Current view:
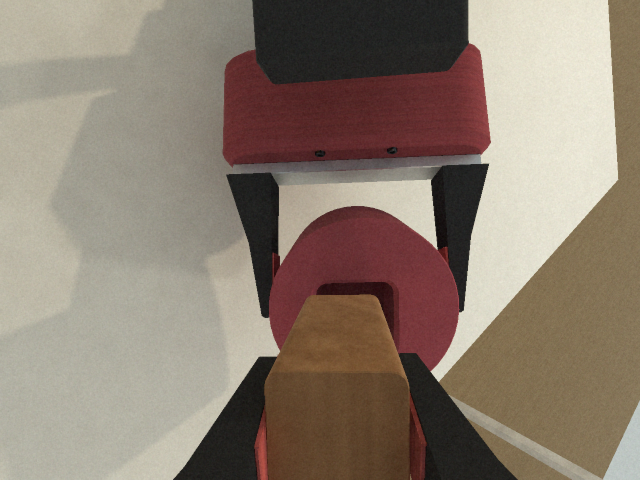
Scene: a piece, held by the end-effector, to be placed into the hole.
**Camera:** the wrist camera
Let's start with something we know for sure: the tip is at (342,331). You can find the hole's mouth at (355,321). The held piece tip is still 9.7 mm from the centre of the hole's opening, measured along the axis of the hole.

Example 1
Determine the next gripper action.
Swing the piece's rear end 7 deg away from the camera, pivoting on its tip. Move the piece 6 mm right. Then guide it straight in.
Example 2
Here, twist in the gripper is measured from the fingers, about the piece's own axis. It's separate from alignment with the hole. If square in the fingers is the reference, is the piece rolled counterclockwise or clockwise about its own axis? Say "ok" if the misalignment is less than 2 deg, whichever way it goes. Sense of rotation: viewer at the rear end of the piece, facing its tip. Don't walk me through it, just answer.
ok
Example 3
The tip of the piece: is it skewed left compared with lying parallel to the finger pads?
no
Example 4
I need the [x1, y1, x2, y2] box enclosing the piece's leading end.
[304, 294, 379, 367]
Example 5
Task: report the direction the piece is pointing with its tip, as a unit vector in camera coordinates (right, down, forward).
[0.06, -0.07, 1.00]
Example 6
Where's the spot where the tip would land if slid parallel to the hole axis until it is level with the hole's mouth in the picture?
(342,321)
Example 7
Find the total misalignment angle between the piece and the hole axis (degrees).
7 deg
